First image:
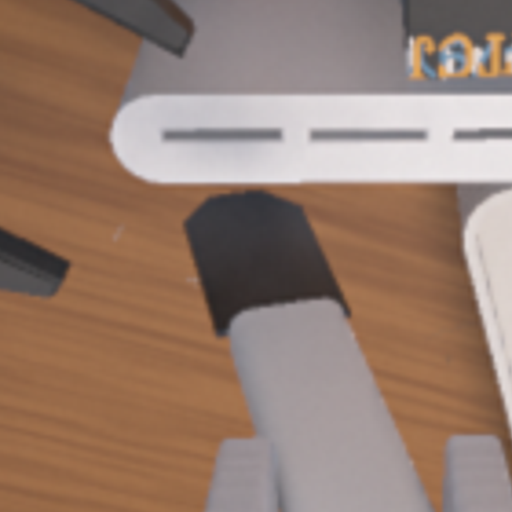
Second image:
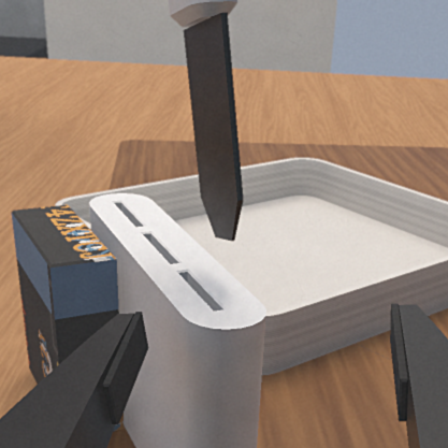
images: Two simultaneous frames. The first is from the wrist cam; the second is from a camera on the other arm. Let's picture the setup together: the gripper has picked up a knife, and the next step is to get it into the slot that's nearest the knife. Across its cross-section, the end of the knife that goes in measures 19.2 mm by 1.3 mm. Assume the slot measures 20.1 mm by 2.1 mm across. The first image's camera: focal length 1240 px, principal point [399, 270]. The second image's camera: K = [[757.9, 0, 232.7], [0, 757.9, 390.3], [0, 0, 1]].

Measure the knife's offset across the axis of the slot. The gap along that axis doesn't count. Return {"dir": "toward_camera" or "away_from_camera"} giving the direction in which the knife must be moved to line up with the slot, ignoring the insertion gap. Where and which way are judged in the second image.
{"dir": "toward_camera"}
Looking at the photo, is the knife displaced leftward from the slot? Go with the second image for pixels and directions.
No
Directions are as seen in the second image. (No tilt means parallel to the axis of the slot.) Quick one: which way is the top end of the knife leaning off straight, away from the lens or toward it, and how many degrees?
Away from the lens, 13°
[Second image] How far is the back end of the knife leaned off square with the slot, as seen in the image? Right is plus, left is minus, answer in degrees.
-7°
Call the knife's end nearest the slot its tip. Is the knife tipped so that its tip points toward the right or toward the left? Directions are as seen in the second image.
Its tip points toward the right.
